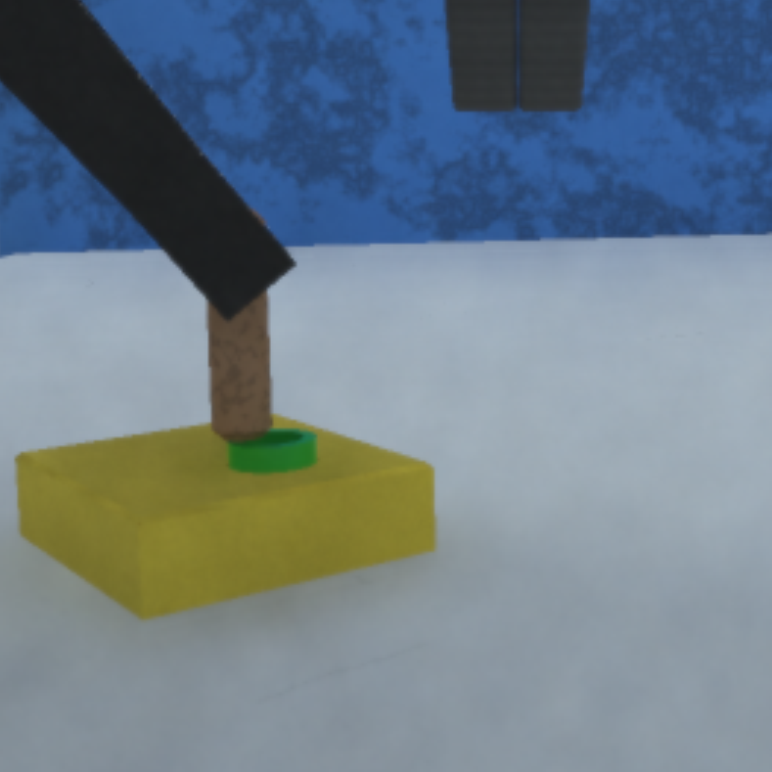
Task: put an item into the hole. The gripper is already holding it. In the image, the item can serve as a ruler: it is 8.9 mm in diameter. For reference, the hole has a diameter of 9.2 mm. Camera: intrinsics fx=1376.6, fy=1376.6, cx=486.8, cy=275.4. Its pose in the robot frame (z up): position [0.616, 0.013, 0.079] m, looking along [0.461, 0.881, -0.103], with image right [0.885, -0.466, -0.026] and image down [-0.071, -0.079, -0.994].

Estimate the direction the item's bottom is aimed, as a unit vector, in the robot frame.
[-0.01, 0.00, -1.00]
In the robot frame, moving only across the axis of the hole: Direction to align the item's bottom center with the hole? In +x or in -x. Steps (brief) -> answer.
Move right ≈ 4.3 mm, along [0.95, -0.31, 0.00]
Move away from the camera ≈ 0.3 mm, along [0.31, 0.95, 0.00]
x: 4.3 × 0.95 + 0.3 × 0.31 = 4.2 mm
So: +x
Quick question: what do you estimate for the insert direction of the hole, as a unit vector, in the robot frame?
[0.00, 0.00, -1.00]
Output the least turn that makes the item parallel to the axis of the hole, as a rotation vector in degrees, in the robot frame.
[0, 0, 0]
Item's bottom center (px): (242, 436)
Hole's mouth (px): (272, 437)
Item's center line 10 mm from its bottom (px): (239, 369)
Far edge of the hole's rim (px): (271, 431)
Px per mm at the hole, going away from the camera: 1.4
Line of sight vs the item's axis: 78°
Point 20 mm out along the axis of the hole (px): (266, 304)
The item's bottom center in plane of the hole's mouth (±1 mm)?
Yes
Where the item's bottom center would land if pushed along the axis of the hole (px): (242, 440)
